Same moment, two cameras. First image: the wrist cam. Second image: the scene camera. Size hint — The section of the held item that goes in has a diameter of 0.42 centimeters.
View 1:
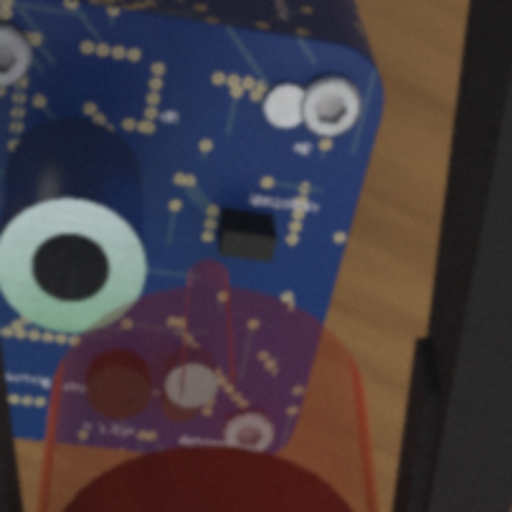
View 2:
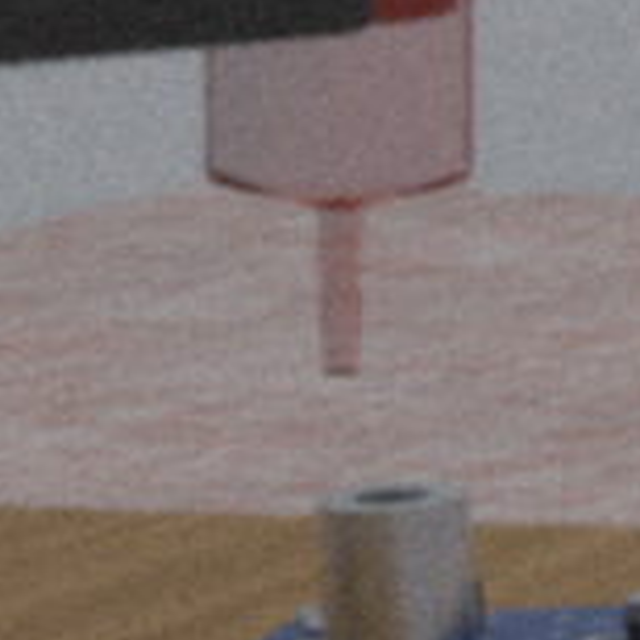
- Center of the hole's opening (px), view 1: (70, 268)
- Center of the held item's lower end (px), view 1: (207, 276)
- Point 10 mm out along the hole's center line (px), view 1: (68, 329)
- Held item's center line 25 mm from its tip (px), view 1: (207, 480)
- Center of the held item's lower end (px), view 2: (340, 372)
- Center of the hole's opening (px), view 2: (391, 496)
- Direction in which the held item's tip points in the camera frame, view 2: [-0.01, 0.99, 0.14]
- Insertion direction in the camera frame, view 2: [0.06, 0.99, 0.10]
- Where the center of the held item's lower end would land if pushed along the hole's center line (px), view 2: (348, 475)
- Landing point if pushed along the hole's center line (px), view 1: (202, 221)
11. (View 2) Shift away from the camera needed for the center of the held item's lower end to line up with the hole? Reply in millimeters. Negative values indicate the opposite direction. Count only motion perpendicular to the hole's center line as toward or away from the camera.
-12
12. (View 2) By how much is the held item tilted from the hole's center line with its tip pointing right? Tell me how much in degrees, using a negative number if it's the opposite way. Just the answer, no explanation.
-4
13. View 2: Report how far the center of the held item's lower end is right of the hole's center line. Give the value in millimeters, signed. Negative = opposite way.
-4
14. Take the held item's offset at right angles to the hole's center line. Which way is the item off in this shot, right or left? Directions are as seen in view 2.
It's off to the left.
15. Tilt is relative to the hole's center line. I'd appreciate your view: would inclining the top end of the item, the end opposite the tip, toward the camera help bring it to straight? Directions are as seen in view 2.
No
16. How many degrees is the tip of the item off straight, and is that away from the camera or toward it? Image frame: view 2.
3°, away from the camera
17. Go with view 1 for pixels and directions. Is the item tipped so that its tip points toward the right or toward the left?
Its tip points toward the right.
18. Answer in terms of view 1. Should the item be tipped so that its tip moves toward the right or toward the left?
Its tip should move toward the left.
